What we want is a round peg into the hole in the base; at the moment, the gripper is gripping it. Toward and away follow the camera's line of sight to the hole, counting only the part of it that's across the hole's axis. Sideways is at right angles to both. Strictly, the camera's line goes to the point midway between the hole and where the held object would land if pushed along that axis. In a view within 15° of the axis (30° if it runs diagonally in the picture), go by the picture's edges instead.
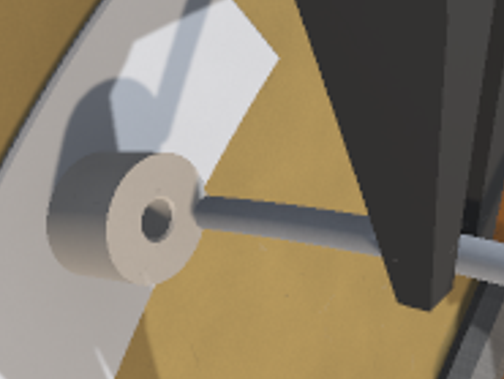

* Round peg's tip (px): (206, 212)
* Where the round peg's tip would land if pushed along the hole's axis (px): (201, 211)
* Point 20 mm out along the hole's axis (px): (259, 232)
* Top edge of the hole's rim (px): (163, 199)
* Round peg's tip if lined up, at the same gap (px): (164, 219)
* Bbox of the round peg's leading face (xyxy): [194, 195, 218, 228]
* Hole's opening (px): (158, 219)

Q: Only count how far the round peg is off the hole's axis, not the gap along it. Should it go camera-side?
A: Yes.

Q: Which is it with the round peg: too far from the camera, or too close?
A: Too far from the camera, 9.3 mm.

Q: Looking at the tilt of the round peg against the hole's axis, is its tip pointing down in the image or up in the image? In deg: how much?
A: Down, 1°
